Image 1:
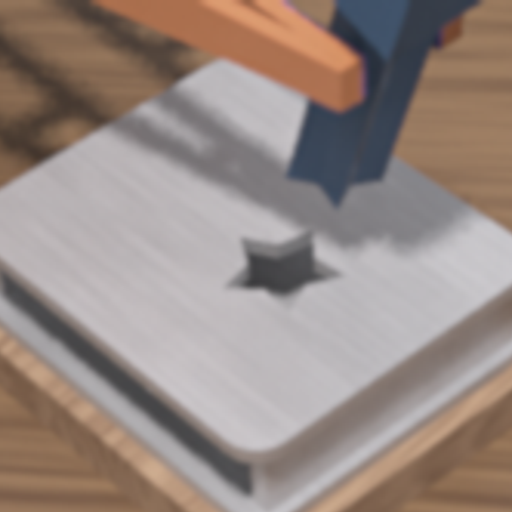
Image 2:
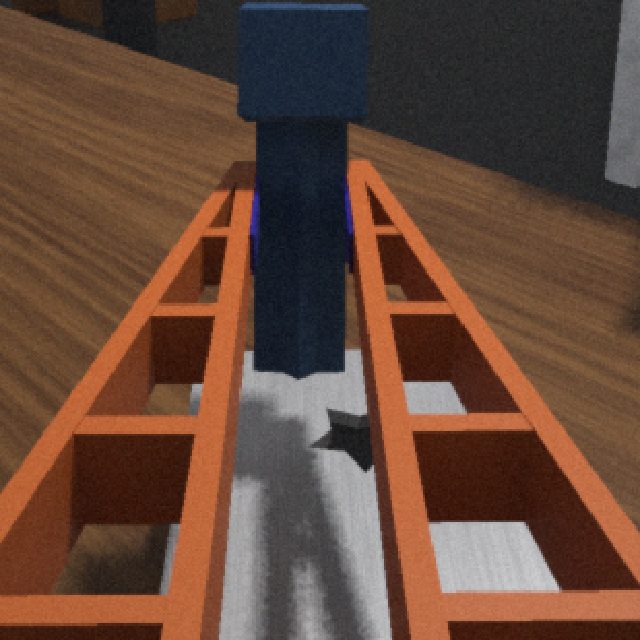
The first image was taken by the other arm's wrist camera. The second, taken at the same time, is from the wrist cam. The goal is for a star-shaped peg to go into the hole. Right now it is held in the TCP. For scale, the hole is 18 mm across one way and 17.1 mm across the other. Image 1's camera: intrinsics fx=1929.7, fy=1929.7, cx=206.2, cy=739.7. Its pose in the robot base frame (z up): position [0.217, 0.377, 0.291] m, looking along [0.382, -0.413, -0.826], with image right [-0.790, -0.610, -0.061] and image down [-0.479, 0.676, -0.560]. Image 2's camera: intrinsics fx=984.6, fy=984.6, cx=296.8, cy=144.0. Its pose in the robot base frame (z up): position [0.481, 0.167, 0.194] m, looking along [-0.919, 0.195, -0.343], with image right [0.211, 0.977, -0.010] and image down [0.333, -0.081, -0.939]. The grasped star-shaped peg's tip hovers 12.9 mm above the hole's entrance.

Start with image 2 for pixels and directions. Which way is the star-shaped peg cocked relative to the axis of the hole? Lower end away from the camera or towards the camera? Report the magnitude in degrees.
19° towards
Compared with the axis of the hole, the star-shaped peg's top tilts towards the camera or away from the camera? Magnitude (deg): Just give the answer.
19° away
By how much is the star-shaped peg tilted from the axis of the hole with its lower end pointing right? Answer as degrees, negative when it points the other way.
-1
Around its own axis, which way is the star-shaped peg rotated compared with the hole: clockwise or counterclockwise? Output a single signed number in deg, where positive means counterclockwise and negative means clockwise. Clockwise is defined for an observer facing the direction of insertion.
-1
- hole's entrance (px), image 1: (281, 268)
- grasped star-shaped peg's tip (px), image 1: (332, 165)
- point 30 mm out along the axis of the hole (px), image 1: (275, 98)
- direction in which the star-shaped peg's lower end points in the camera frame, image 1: [-0.13, 0.32, 0.94]
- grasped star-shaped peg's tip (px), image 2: (298, 367)
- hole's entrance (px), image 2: (362, 435)
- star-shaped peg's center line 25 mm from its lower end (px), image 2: (300, 210)
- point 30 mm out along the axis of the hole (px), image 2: (364, 270)
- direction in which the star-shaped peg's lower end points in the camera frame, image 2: [-0.01, 1.00, 0.02]
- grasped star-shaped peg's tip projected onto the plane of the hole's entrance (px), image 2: (299, 435)
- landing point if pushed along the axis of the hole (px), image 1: (333, 235)
